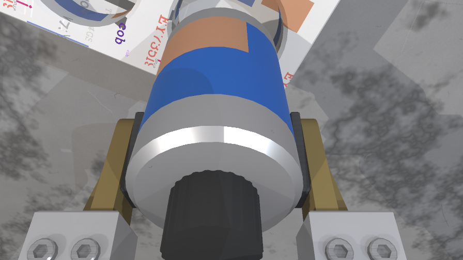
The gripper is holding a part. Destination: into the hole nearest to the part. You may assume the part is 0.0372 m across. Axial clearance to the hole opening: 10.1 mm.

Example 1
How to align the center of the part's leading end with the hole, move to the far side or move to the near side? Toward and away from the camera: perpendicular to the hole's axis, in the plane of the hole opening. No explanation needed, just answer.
near side
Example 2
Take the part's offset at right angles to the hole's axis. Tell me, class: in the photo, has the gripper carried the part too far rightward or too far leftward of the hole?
It has carried it too far leftward.
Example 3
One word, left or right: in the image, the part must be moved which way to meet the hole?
right
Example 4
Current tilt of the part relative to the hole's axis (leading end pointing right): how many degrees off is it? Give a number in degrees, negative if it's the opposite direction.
-2.2
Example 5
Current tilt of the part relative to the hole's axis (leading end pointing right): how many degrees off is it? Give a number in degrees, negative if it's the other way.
-2.2
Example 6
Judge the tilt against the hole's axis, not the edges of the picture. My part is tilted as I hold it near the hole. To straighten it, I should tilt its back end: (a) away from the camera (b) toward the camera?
b
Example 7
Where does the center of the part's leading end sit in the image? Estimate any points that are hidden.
[221, 59]
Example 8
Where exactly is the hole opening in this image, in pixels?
[227, 34]
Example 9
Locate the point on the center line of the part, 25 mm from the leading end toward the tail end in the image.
[218, 104]
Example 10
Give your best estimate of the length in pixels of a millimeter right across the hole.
2.8
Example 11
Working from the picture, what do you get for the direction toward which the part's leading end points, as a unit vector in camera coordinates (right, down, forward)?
[0.00, -0.66, 0.75]
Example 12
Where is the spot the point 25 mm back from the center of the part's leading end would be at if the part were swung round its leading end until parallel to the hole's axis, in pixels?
[216, 95]
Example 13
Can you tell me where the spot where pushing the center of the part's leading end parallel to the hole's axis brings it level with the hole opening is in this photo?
[222, 48]
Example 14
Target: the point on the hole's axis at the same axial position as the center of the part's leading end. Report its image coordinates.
[226, 44]
